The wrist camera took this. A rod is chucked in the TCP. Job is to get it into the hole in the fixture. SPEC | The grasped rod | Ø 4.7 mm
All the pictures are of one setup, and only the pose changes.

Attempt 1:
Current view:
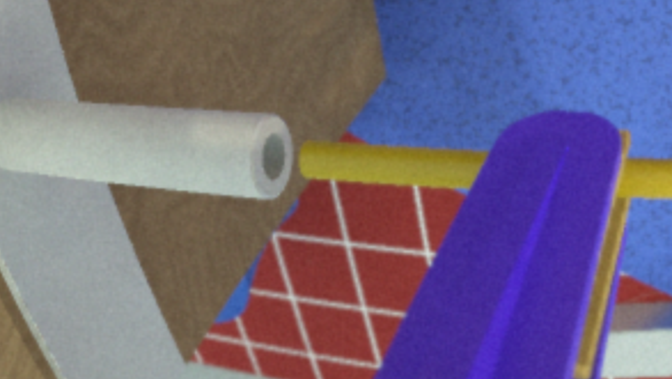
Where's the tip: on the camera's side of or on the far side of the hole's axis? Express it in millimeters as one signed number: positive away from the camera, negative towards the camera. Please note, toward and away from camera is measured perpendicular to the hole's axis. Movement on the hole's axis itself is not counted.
0.0
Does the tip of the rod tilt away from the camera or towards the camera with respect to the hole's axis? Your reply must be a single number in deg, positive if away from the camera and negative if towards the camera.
0.0
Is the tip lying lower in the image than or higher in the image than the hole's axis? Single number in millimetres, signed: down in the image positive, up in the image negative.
0.0

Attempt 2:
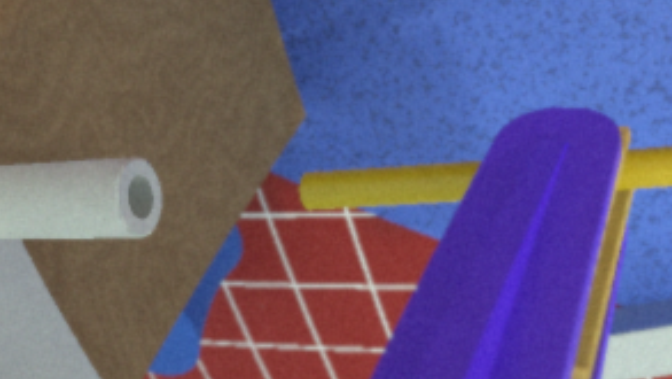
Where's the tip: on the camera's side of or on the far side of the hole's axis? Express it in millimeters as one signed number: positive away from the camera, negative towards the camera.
+0.2
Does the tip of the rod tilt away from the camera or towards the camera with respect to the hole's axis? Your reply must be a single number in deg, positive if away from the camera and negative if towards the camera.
+0.1
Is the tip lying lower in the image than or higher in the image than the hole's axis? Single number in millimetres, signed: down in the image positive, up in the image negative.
+0.3

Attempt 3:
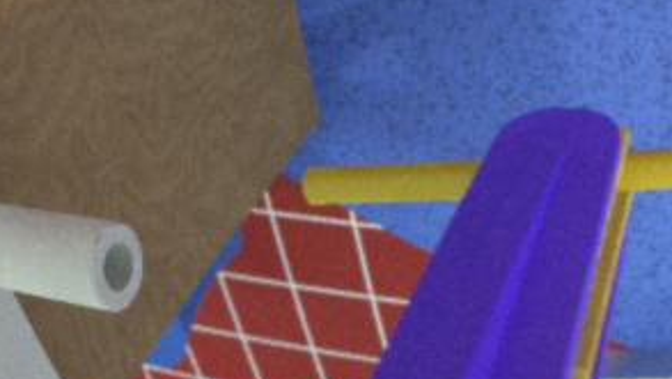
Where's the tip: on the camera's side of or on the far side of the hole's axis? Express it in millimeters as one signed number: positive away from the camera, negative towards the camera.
+14.0
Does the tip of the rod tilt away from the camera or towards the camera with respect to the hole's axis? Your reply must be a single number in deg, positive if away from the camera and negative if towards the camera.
+2.0
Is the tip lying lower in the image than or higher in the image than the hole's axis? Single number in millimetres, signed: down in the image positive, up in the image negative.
-12.8

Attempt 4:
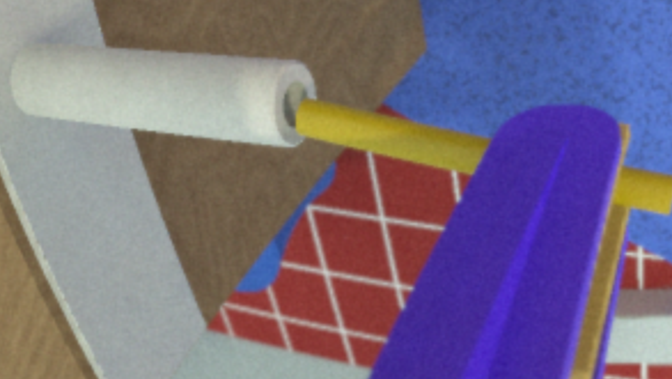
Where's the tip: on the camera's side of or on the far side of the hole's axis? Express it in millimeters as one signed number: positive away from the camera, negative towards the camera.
-0.9
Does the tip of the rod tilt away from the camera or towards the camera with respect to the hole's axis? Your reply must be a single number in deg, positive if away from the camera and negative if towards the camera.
-6.4
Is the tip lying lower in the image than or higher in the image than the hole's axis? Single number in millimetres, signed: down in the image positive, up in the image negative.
+1.4

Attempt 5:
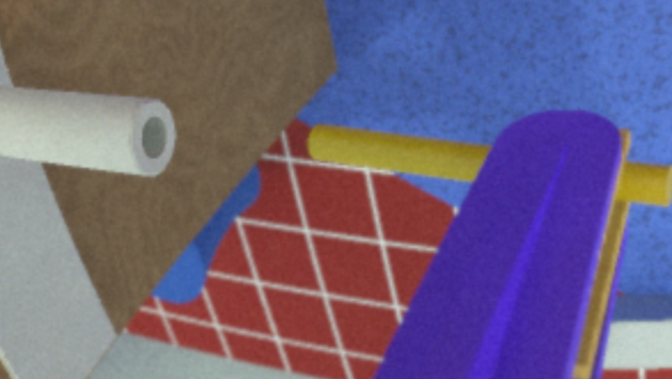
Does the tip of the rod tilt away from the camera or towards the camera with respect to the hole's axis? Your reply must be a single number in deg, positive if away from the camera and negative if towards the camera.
+3.9
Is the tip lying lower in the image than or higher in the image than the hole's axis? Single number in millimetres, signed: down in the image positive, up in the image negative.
-1.5
